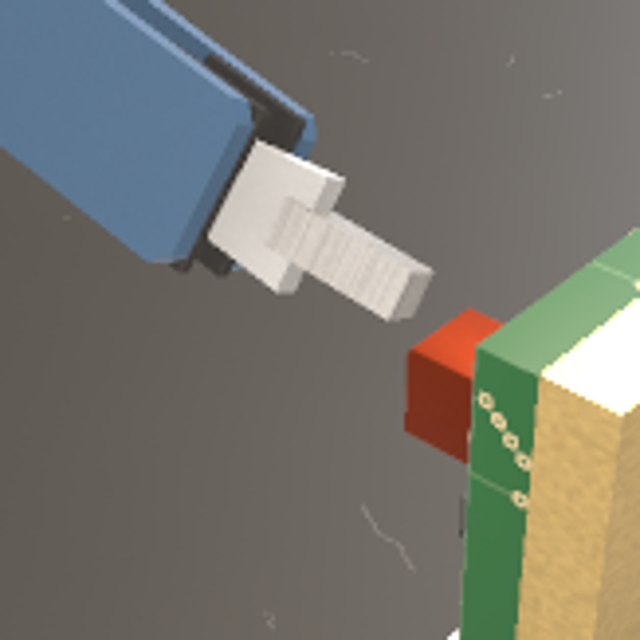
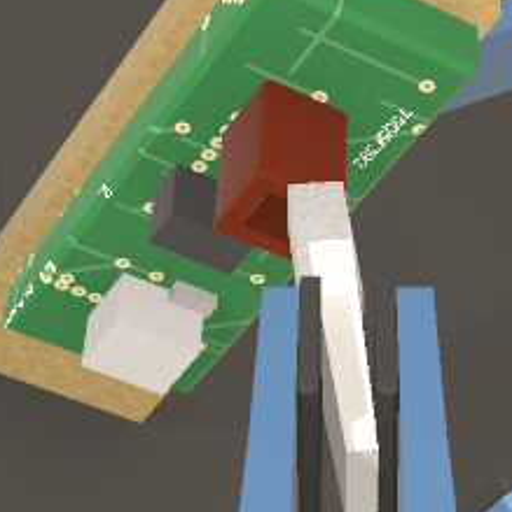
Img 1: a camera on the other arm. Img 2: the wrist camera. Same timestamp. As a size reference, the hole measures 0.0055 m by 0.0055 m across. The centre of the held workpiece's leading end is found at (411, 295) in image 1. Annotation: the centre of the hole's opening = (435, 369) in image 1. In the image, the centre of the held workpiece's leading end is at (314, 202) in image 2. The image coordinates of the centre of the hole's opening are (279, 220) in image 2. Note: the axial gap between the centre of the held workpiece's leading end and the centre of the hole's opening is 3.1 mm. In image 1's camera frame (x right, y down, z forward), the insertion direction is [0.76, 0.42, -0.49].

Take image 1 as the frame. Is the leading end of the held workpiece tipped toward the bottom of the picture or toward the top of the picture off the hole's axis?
Down
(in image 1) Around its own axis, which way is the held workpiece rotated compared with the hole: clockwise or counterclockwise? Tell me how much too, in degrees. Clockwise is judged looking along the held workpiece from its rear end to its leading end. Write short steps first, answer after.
Across its leading end, its midline runs from (400, 320) to (423, 271)
Matched to the hole, that would run from (407, 316) to (416, 274)
So it's rolled about 30° counterclockwise
Final answer: Counterclockwise, 30°
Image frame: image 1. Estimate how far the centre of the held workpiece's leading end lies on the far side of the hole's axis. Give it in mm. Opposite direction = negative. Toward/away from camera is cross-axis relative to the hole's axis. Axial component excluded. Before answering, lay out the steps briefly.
Image 1: leading end at (411, 295), hole at (435, 369)
Image 2: leading end at (314, 202), hole at (279, 220)
Let g be the gap along the axis, d the offset away from image 1's camera, and s the offset downward in image 1
s ≈ -5.2 mm
In image 1 it looks 5.0 mm out along the axis: 0.87 g - 0.48 d - 0.01 s = 5.0
In image 2 it looks 3.2 mm across the axis (right is positive): -0.97 d + 0.25 s = 3.2
Solving: g = 3.1 mm, d = -4.6 mm
Final answer: -4.6
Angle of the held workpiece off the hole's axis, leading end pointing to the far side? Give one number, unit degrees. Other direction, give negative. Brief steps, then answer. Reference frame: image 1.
Leading end at (411, 295)
20 mm back along its center line: (248, 198)
If it were straight, that would be at (256, 221)
The difference has a component of 19.0 px to the near side
At about 6.17 px/mm, that's 19.0 / 6.17 = 3.1 mm
Its rear end leans asin(3.1 / 20) = 9° that way, so its leading end points to the far side
Final answer: 9
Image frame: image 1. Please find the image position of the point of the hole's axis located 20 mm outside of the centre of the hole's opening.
(280, 291)
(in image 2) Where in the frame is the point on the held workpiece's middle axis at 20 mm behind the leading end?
(340, 355)
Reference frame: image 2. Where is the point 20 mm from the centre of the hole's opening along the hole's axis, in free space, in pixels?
(270, 386)
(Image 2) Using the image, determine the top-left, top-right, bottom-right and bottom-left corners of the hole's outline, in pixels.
(268, 194), (318, 214), (290, 246), (241, 226)
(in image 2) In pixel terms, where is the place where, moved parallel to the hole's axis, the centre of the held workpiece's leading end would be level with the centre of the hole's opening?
(315, 178)
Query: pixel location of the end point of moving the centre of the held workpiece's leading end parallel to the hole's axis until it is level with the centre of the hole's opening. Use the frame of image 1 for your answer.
(438, 308)
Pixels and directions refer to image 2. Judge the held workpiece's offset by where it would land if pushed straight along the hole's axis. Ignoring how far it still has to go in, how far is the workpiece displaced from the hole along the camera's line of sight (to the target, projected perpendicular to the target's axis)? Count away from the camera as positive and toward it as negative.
-6.2 mm
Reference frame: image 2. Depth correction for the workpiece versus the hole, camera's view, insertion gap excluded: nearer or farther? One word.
farther
